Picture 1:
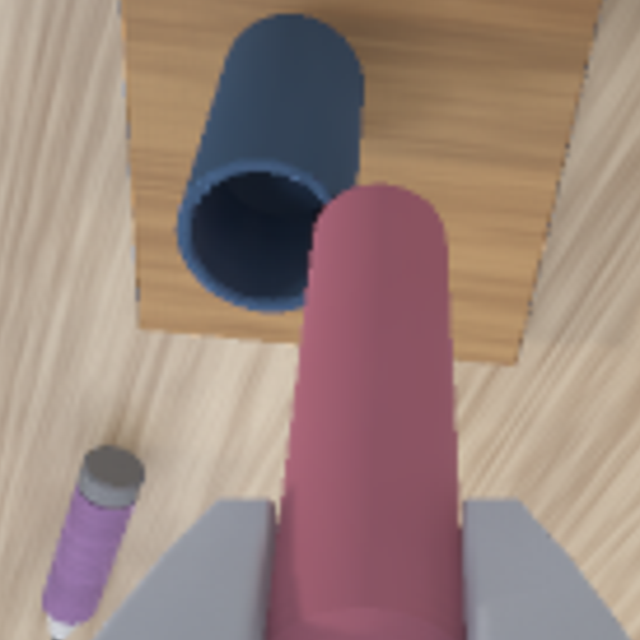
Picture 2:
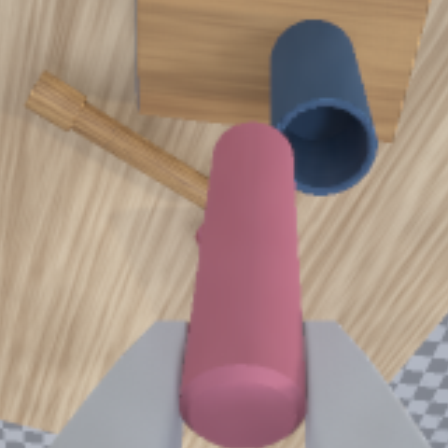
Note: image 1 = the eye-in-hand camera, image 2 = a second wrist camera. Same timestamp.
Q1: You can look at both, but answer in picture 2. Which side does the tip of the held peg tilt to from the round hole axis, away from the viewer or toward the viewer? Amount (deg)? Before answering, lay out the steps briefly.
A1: Tip at (253, 156)
50 mm back along its center line: (248, 260)
If it were straight, that would be at (248, 260)
The difference has a component of 0.0 px toward the viewer
At about 3.41 px/mm, that's 0.0 / 3.41 = 0.0 mm
Its rear end leans asin(0.0 / 50) = 0° that way
So: 0°
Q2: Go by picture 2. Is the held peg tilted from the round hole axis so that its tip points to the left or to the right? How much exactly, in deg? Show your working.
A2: Tip at (253, 156)
50 mm back along its center line: (248, 260)
If it were straight, that would be at (248, 260)
The difference has a component of 0.0 px to the left
At about 4.26 px/mm, that's 0.0 / 4.26 = 0.0 mm
Its rear end leans asin(0.0 / 50) = 0° that way
So: 0°
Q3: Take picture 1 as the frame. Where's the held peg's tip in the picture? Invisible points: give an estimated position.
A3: (380, 238)
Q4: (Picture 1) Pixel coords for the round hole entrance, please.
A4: (264, 241)
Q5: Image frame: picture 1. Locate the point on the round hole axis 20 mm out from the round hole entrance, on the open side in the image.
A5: (253, 304)
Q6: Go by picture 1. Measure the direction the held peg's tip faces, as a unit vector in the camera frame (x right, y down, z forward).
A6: [0.00, -0.68, 0.74]
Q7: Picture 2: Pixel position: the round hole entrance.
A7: (323, 150)
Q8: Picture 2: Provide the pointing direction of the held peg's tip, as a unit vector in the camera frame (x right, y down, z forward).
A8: [0.00, -0.65, 0.76]
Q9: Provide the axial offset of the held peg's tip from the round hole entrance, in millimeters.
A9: 1.2 mm
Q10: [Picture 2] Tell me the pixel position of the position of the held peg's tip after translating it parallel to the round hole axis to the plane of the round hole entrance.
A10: (253, 154)
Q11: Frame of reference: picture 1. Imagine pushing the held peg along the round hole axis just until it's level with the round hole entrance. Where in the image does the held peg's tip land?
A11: (380, 234)
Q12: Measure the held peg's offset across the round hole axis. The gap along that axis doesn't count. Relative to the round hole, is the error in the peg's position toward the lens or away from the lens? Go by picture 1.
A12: Toward the lens
